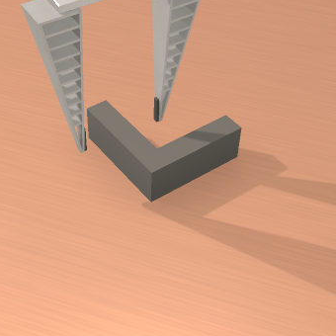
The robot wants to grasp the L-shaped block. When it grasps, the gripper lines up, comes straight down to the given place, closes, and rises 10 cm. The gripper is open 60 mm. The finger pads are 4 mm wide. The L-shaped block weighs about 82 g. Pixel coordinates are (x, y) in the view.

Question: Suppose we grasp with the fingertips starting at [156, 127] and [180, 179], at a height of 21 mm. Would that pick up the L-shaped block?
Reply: Yes.
